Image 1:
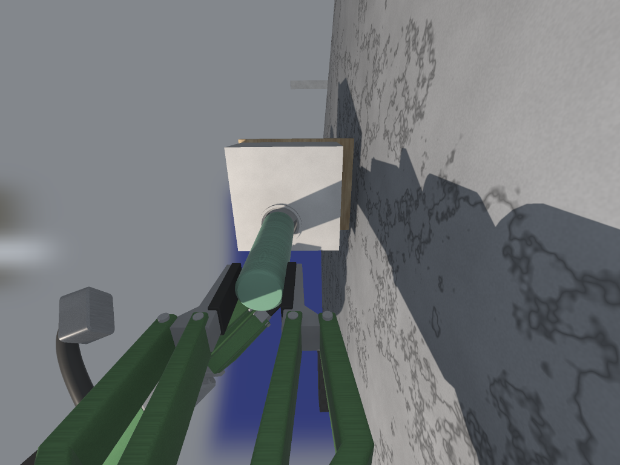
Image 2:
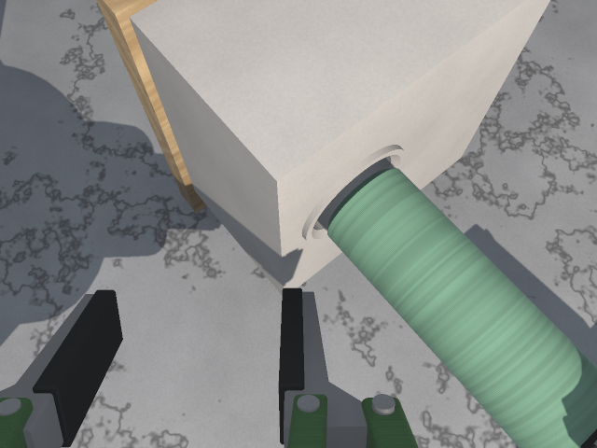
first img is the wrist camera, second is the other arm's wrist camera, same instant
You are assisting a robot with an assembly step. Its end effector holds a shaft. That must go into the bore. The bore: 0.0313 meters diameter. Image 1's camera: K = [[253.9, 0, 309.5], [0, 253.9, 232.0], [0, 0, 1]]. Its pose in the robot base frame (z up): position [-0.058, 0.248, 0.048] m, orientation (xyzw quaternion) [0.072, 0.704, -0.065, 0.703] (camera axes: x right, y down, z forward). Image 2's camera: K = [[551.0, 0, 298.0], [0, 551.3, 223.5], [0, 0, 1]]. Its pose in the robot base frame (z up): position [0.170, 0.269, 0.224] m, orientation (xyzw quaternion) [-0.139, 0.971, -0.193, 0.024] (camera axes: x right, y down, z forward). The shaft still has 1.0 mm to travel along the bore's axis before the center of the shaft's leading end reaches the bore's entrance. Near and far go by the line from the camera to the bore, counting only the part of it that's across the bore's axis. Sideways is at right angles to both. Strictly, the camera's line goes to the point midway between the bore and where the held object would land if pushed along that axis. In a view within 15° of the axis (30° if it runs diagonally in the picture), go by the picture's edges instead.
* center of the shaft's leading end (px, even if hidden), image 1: (278, 225)
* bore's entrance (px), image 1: (280, 225)
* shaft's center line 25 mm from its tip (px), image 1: (275, 236)
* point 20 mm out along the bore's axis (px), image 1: (278, 233)
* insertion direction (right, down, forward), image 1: [-0.01, -0.39, 0.92]
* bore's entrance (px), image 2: (356, 198)
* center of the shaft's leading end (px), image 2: (359, 199)
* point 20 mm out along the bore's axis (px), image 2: (402, 247)
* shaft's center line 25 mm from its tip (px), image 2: (418, 260)
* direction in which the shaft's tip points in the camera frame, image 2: [-0.64, -0.72, 0.29]
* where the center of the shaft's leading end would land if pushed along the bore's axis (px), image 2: (357, 196)
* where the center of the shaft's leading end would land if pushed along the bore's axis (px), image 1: (279, 225)
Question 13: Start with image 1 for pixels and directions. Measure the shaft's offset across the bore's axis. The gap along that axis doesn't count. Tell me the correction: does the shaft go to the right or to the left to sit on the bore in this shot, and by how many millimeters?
To the right, 1.3 millimeters
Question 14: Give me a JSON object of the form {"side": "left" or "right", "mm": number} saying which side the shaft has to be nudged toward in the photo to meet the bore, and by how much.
{"side": "right", "mm": 1.3}
